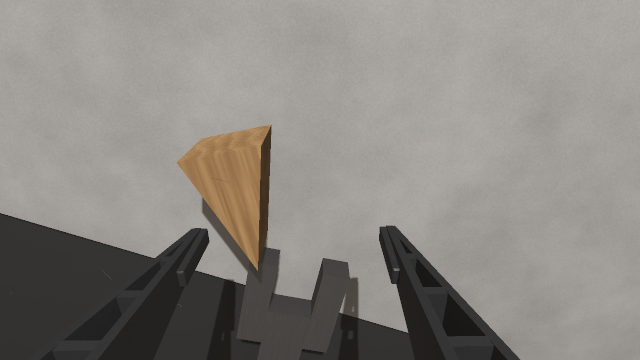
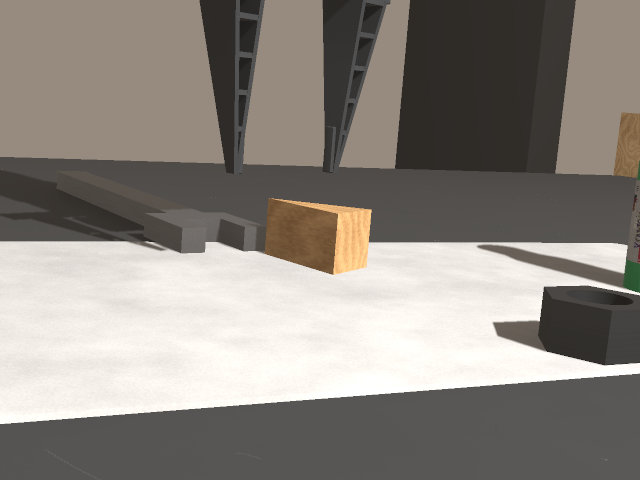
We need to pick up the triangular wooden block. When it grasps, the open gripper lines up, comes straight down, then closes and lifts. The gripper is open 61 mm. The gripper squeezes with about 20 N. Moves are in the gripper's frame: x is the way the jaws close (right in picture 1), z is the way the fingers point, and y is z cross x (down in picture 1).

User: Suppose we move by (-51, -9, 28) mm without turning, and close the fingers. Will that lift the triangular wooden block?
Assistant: No

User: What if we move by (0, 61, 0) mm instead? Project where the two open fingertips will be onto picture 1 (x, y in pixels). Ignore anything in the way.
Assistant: (229, 355) and (371, 354)

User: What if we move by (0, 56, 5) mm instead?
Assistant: (230, 337) and (370, 335)

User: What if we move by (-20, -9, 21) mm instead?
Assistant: (171, 188) and (322, 186)

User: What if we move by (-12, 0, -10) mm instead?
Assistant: (162, 252) and (346, 249)

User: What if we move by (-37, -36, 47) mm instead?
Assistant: (145, 108) and (283, 106)

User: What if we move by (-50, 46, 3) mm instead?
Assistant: (108, 325) and (253, 323)
